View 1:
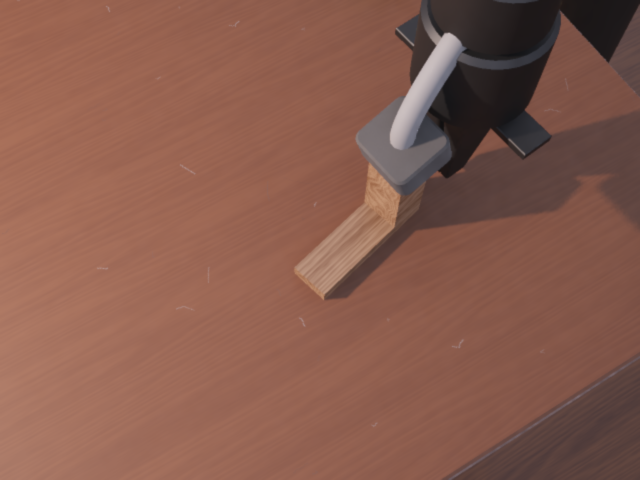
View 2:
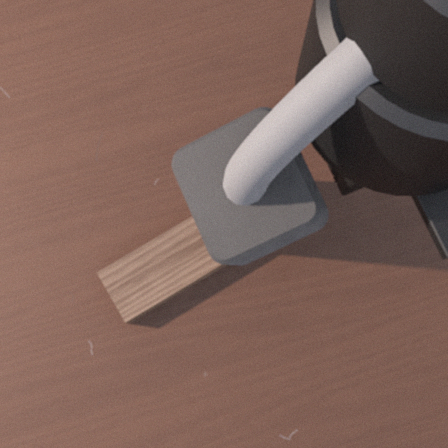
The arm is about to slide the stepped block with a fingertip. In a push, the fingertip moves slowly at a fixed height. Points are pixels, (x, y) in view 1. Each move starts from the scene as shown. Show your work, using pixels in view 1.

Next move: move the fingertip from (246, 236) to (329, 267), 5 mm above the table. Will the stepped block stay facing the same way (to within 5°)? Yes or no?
Center of mass: (381, 204)
Looking along the push, its line passes 47 mm right of the center of mass.
Pushing on the right turns it counterclockwise.
Answer: No

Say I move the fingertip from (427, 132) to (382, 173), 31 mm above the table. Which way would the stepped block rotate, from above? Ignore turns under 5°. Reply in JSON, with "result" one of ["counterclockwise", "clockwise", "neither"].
Center of mass: (381, 204)
Looking along the push, its line passes 13 mm right of the center of mass.
Pushing on the right turns it counterclockwise.
Answer: {"result": "counterclockwise"}

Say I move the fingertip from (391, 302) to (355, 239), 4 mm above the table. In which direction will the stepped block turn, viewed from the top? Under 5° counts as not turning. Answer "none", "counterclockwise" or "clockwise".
Center of mass: (381, 204)
Looking along the push, its line passes 22 mm left of the center of mass.
Pushing on the left turns it clockwise.
Answer: clockwise
